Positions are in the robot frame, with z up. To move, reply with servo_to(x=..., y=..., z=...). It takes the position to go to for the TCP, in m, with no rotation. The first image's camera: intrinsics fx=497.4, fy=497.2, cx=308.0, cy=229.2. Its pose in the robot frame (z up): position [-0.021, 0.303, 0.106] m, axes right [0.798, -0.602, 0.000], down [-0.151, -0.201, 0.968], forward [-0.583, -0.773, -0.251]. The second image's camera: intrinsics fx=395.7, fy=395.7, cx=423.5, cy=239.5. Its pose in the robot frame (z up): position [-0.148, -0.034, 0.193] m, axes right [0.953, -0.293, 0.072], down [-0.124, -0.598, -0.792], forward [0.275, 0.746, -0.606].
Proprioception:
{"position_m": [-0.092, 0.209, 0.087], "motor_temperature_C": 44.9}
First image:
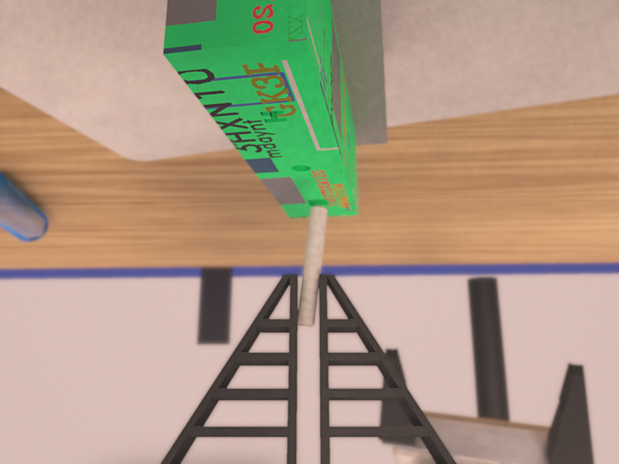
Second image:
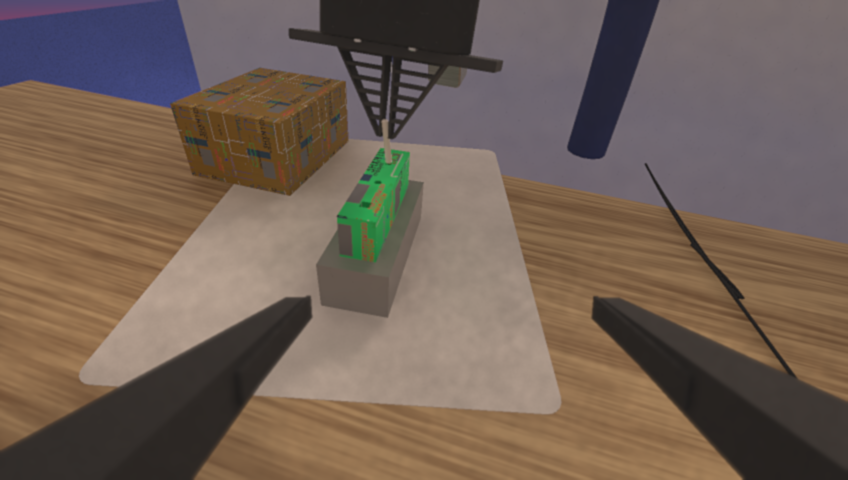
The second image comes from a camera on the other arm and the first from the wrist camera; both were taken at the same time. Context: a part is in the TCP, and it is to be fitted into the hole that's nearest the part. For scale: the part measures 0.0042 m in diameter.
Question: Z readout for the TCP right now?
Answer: 0.087
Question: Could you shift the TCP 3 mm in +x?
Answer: servo_to(x=-0.089, y=0.209, z=0.087)
